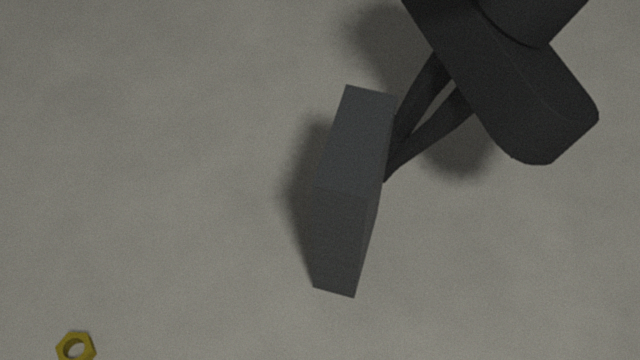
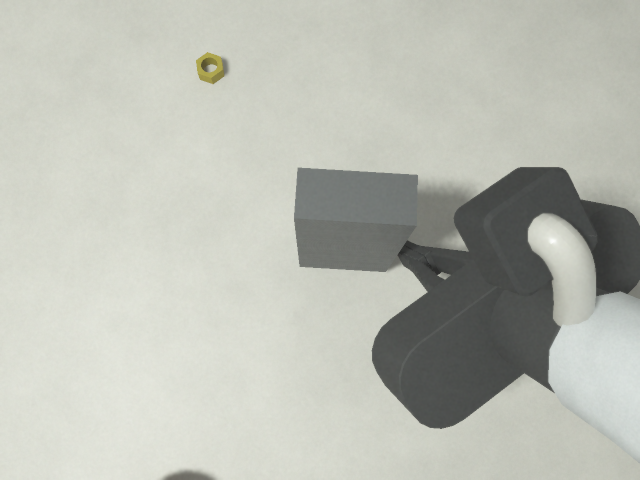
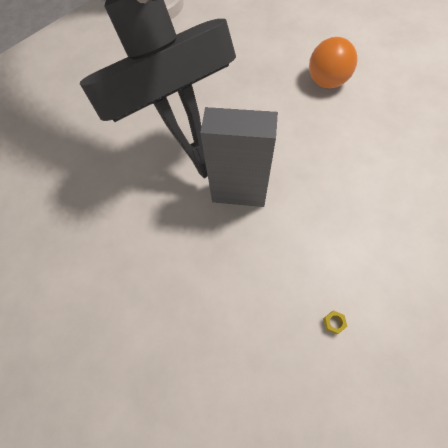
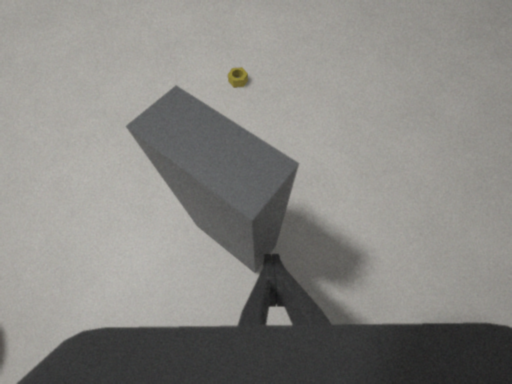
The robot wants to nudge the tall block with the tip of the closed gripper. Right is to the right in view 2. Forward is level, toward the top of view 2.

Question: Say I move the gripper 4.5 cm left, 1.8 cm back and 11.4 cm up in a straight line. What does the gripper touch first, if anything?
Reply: The tall block
